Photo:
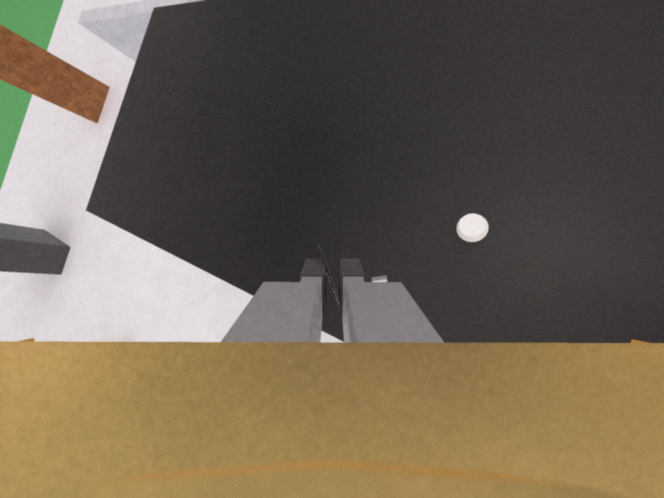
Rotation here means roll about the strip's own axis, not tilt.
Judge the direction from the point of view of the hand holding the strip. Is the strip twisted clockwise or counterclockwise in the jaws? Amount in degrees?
21° counterclockwise
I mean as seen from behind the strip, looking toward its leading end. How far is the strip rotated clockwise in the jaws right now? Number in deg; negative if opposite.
-21
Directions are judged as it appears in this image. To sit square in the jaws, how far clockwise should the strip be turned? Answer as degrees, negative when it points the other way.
21
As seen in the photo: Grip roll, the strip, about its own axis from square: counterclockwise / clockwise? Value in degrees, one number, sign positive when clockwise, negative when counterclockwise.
-21
